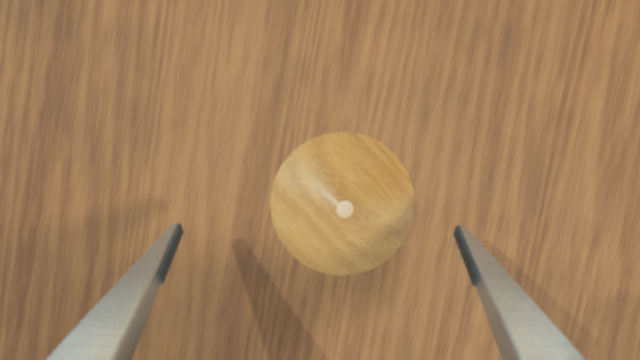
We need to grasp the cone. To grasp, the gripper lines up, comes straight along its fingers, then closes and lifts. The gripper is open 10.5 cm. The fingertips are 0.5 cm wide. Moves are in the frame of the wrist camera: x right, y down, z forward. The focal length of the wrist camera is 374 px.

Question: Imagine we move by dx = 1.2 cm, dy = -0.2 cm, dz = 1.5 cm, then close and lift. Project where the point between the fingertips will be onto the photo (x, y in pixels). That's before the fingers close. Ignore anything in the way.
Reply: (347, 219)

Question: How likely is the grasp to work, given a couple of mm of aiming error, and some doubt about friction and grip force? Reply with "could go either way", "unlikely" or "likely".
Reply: unlikely

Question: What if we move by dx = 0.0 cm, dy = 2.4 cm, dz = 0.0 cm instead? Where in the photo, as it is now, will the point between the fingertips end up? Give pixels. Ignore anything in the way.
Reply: (318, 291)

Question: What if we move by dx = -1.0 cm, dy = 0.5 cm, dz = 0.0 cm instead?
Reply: (292, 240)

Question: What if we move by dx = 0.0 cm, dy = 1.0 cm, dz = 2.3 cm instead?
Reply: (318, 244)
